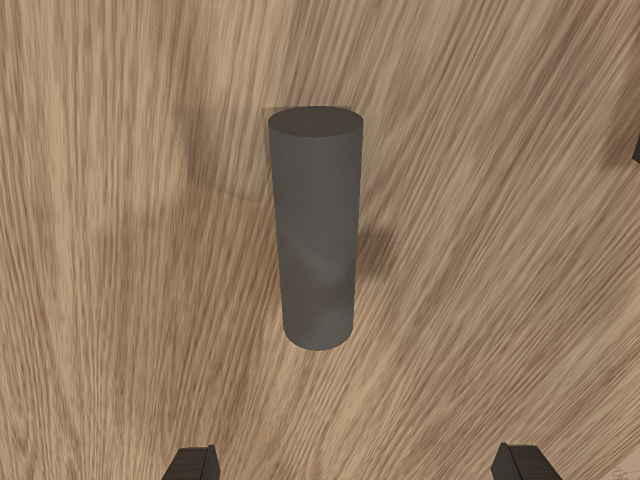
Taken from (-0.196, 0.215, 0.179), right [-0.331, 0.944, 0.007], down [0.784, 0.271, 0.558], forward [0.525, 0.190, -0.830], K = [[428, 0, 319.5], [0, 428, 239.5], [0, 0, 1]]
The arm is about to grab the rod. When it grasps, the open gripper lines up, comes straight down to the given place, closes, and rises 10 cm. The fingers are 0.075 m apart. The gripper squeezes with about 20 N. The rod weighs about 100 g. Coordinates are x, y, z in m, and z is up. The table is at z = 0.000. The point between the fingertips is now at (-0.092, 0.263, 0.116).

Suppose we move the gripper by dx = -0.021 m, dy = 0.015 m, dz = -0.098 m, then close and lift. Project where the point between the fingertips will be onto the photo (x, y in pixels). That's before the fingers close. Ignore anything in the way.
(387, 220)

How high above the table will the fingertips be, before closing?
0.017 m

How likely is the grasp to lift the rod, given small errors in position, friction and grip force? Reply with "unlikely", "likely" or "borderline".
unlikely

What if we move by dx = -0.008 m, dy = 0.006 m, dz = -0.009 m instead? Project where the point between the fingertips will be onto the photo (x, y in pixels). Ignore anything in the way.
(383, 412)

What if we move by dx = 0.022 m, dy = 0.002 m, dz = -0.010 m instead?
(333, 461)
